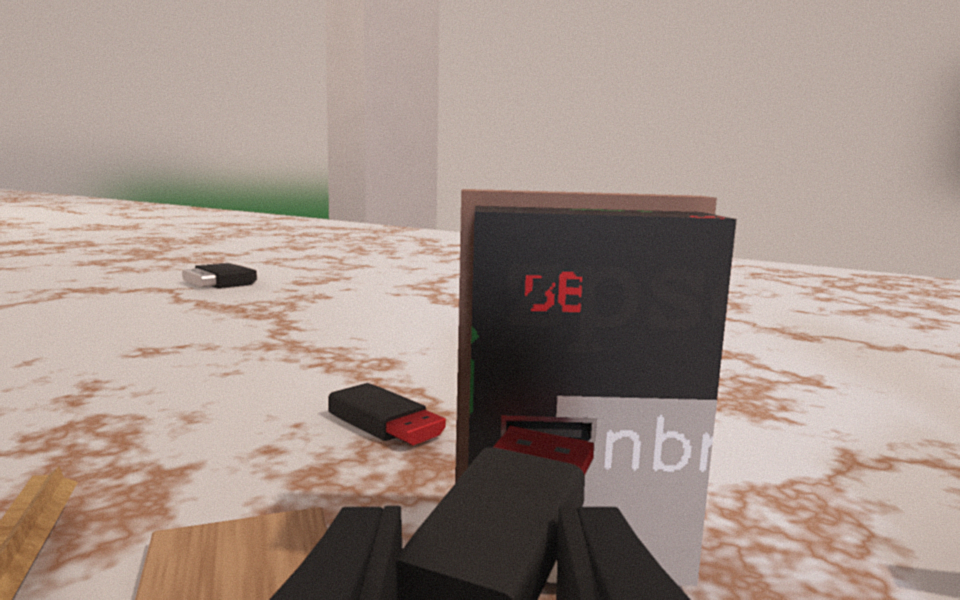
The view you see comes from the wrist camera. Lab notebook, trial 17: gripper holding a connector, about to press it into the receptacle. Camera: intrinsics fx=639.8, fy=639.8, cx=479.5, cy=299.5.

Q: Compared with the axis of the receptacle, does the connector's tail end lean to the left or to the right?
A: Left
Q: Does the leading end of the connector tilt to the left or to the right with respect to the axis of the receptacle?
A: Right
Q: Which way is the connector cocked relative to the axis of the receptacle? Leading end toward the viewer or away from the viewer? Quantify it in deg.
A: 0°
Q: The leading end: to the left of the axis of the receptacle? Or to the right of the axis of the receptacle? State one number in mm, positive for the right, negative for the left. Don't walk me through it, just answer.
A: 0.0
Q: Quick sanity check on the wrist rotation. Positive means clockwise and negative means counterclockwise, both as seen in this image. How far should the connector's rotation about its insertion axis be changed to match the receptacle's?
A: 2°
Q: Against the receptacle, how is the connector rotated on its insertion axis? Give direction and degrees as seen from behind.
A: Anticlockwise 2°
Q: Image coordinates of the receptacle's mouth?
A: (548, 434)
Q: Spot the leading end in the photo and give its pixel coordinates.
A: (551, 445)
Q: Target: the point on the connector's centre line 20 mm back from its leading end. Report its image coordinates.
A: (504, 518)
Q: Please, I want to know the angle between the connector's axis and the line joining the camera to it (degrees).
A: 35
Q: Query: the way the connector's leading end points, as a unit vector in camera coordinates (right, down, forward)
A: [0.41, -0.29, 0.87]
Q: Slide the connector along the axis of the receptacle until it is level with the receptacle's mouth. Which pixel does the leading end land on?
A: (548, 434)
